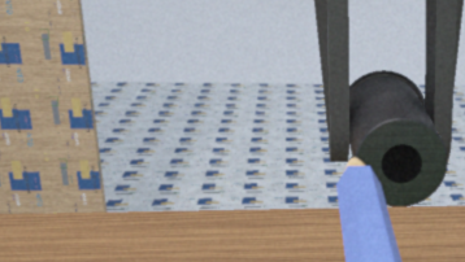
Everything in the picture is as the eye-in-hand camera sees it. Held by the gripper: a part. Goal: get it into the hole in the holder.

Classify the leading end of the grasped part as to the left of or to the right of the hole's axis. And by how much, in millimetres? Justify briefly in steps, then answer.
Leading end at [353, 157], hole at [401, 163]
Gap along the axis ≈ 4.6 mm
Pushed straight in, it lands at [352, 151]
Its miss has a component of 44.3 px to the left
Scale that way ≈ 4.3 px/mm
Offset = 44.3 / 4.3 = 10.3 mm
Answer: Left, 10.3 mm
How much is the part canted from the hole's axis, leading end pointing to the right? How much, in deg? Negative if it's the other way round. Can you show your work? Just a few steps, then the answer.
Leading end at [353, 157]
50 mm back along its center line: [371, 248]
If it were straight, that would be at [371, 248]
The difference has a component of 0.0 px to the left
At about 5.93 px/mm, that's 0.0 / 5.93 = 0.0 mm
Its rear end leans asin(0.0 / 50) = 0° that way
Answer: 0
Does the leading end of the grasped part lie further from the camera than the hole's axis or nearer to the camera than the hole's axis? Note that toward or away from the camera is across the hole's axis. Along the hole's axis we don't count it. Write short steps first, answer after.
Leading end at [353, 157], hole at [401, 163]
Gap along the axis ≈ 4.6 mm
Pushed straight in, it lands at [352, 151]
Its miss has a component of 25.7 px nearer to the camera
Scale that way ≈ 4.08 px/mm
Offset = 25.7 / 4.08 = 6.3 mm
Answer: Nearer
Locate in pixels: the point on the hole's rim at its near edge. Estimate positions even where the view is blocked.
[396, 144]
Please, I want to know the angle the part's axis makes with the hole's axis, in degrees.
0 degrees
